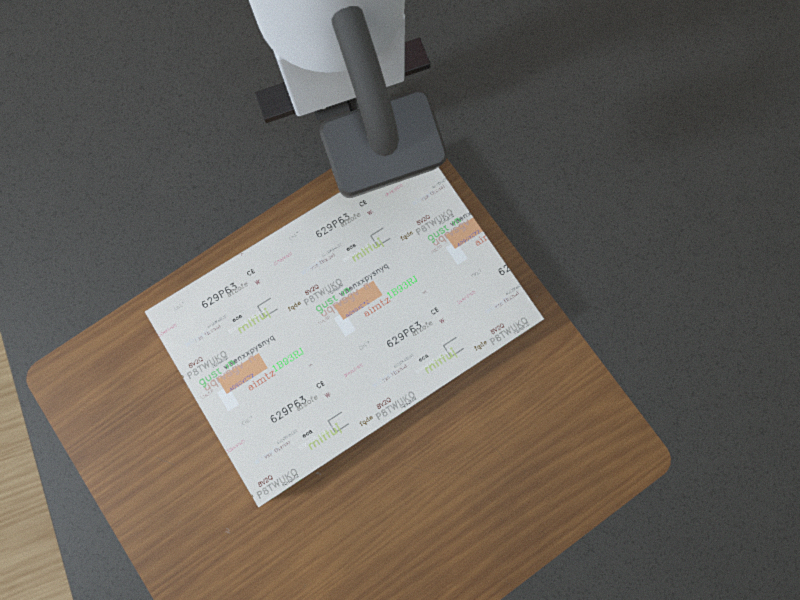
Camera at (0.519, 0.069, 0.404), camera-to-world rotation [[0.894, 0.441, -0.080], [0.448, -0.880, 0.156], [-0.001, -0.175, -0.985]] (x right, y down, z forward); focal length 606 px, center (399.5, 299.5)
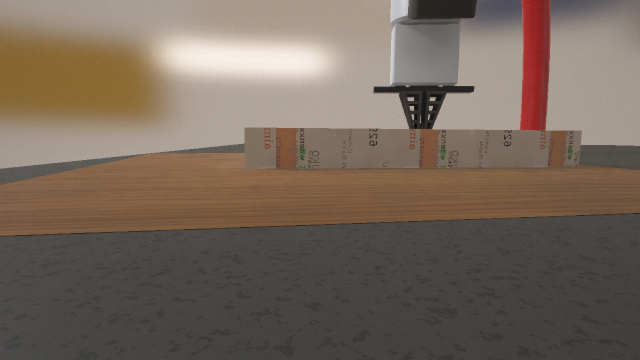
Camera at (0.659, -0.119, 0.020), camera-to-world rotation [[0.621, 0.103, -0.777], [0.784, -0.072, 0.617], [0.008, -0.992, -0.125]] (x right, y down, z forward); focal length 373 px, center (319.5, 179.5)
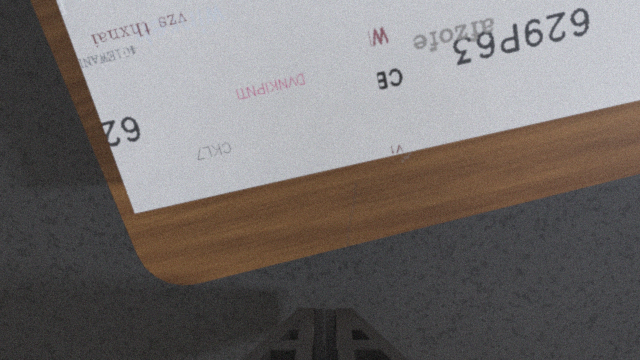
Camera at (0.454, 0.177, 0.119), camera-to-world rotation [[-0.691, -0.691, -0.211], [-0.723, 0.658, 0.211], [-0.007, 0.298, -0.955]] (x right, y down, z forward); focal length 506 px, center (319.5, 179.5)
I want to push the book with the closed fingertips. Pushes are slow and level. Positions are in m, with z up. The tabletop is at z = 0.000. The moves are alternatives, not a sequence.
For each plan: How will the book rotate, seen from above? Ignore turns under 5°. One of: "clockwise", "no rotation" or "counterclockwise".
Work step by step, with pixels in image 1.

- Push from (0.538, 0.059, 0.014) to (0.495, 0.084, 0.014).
Center of mass: (345, 318)
Path: (420, 435) to (377, 368)
The line of the push goes through the center of mass.
That leaves almost no lever to turn it.
Answer: no rotation

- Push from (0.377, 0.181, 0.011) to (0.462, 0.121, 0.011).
Center of mass: (345, 318)
Path: (289, 163) to (358, 295)
Looking along the push, its line passes 0.014 m left of the center of mass.
Pushing on the left turns it clockwise.
Answer: clockwise
